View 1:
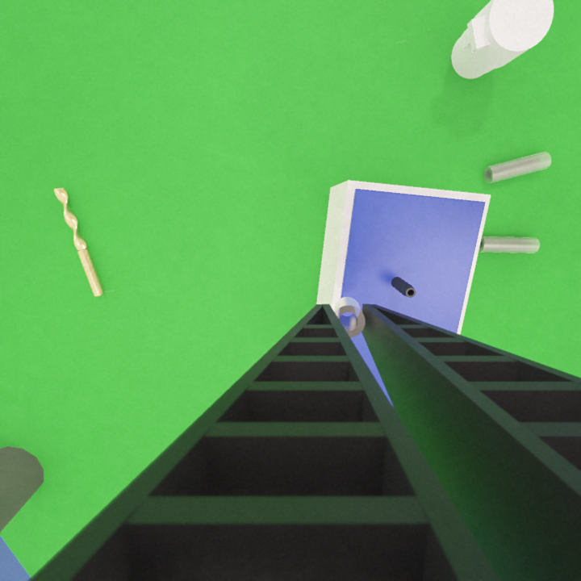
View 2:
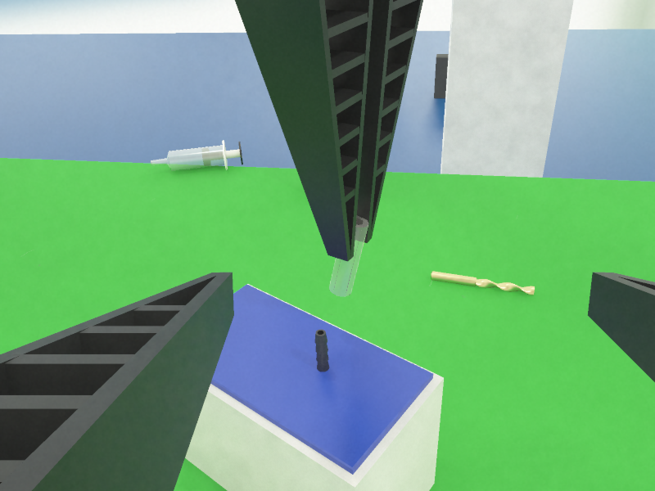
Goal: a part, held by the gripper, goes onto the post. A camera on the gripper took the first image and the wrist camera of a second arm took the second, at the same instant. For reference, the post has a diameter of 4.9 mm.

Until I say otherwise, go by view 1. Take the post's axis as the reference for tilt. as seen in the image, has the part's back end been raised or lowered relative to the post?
it's been raised.
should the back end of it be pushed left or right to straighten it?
right
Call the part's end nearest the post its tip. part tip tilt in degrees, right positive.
8.3
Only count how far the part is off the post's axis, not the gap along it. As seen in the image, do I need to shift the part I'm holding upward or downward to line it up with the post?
upward
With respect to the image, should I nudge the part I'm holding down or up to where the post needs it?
up
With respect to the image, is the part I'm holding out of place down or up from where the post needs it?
down
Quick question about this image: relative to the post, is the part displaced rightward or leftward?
It's displaced leftward.
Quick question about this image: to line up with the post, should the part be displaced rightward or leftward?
It should be displaced rightward.
